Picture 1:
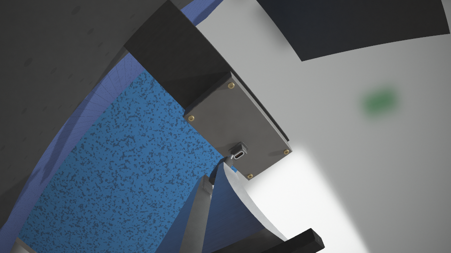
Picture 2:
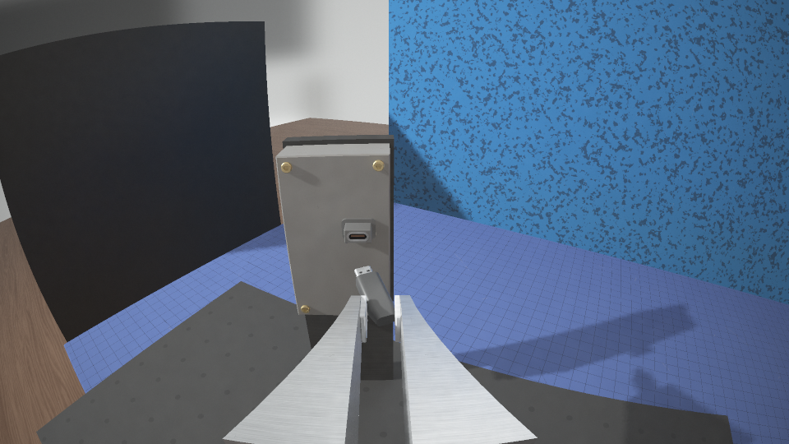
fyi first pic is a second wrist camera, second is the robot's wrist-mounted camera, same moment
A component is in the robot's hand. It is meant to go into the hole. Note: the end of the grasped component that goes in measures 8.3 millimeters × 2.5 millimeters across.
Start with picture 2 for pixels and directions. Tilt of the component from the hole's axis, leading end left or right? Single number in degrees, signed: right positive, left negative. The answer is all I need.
-22

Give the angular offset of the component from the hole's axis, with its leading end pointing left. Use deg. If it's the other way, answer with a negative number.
22

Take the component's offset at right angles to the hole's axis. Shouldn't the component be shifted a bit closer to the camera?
Yes

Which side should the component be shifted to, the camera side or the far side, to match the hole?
The camera side, 10.7 mm.

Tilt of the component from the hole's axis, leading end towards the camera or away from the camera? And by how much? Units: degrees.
Towards, 10 deg

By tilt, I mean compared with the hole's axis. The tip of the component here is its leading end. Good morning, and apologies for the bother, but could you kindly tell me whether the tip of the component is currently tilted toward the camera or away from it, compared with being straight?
Toward
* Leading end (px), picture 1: (229, 156)
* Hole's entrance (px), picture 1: (239, 155)
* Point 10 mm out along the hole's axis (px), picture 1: (240, 161)
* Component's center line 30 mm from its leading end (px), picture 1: (215, 179)
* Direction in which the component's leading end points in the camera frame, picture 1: [0.37, -0.46, 0.81]
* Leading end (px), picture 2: (362, 268)
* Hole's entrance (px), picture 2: (357, 236)
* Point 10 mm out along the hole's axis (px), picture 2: (356, 246)
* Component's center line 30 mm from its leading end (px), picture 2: (384, 315)
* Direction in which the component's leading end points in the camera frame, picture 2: [-0.37, -0.58, 0.73]
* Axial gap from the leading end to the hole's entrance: 11.8 mm
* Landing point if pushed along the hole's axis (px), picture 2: (363, 256)
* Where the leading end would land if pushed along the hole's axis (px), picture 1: (229, 149)
